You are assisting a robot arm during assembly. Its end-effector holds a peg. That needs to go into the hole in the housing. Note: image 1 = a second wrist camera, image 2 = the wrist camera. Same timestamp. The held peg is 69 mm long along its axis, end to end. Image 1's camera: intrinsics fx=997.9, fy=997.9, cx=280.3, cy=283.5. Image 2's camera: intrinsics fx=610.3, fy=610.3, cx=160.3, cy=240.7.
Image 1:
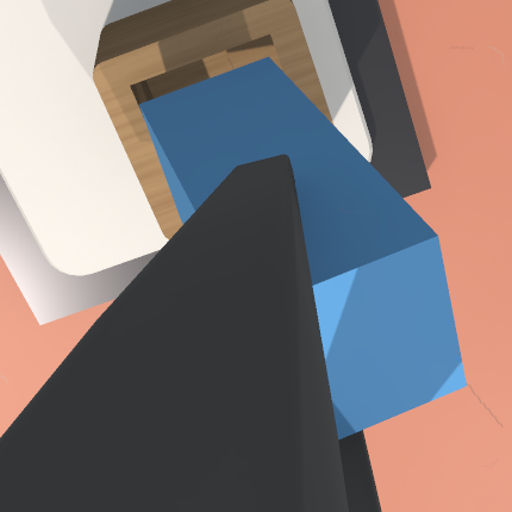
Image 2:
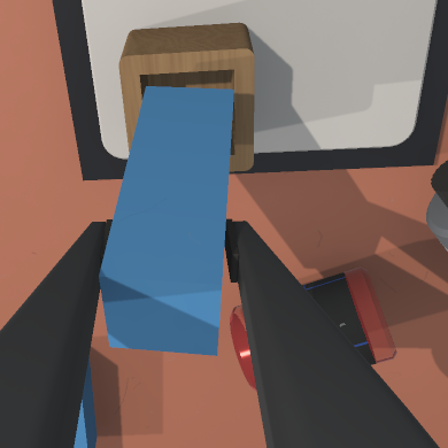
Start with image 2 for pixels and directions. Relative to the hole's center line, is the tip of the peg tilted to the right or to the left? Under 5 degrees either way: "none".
none
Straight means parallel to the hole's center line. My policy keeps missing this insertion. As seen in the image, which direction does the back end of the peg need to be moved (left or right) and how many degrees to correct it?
Right, 4 degrees
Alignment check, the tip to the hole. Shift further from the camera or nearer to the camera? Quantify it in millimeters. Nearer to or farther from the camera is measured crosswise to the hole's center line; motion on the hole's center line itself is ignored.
further, 0.7 mm
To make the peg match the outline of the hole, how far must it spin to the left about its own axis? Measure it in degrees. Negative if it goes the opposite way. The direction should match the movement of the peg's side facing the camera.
4
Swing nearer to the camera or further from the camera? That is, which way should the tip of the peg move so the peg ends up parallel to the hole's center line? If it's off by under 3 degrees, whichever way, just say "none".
further
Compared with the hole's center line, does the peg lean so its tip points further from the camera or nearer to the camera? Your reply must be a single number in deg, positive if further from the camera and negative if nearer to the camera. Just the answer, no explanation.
-11
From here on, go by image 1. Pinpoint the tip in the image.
(223, 140)
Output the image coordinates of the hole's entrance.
(225, 126)
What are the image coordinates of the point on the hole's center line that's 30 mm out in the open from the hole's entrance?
(236, 193)
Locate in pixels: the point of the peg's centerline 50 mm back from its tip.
(314, 276)
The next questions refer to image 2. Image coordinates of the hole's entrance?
(189, 116)
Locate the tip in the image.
(189, 124)
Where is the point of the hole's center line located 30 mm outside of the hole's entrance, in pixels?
(187, 164)
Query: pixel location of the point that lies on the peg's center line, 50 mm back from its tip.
(171, 252)
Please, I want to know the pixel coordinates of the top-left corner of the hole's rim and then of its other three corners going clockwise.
(139, 74), (234, 69), (235, 155), (148, 159)
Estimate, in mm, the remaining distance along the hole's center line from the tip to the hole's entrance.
7.4 mm
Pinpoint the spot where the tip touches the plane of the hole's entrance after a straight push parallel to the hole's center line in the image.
(189, 114)
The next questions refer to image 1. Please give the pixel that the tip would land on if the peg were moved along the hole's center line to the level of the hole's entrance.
(221, 126)
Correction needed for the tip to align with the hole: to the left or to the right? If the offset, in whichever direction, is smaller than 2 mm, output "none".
none
